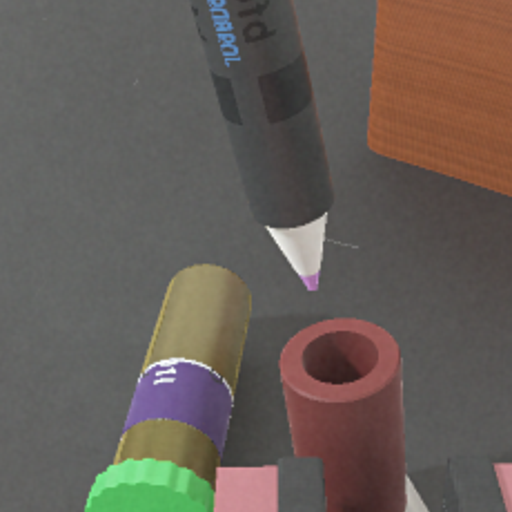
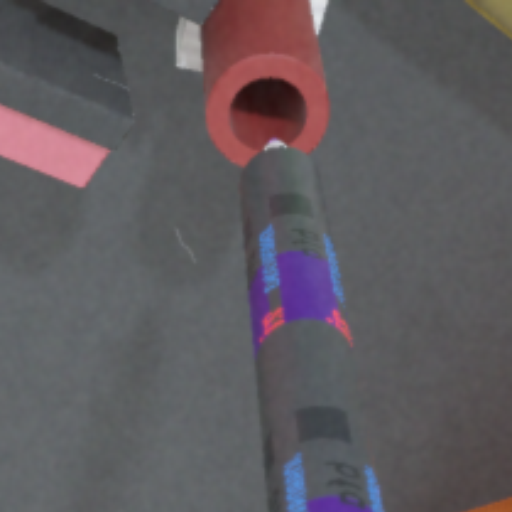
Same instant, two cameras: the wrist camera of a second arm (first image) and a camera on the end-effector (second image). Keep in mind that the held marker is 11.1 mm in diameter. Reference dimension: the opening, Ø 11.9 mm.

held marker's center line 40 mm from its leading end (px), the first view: (250, 36)
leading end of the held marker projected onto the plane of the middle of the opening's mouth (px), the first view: (323, 366)
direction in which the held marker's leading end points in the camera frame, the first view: [0.20, 0.58, 0.79]
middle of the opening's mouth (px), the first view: (339, 356)
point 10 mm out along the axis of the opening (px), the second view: (272, 146)

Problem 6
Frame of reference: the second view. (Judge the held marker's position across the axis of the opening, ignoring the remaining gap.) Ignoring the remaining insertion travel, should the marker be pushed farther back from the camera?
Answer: Yes.
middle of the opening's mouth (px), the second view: (267, 114)
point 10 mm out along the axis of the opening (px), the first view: (334, 306)
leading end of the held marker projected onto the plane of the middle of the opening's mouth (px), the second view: (267, 94)

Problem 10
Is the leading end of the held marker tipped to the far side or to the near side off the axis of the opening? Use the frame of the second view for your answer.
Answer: far side
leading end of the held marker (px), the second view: (274, 142)
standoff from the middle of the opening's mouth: 15.1 mm
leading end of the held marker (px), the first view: (313, 288)
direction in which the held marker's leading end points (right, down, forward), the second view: [0.00, -0.61, 0.79]
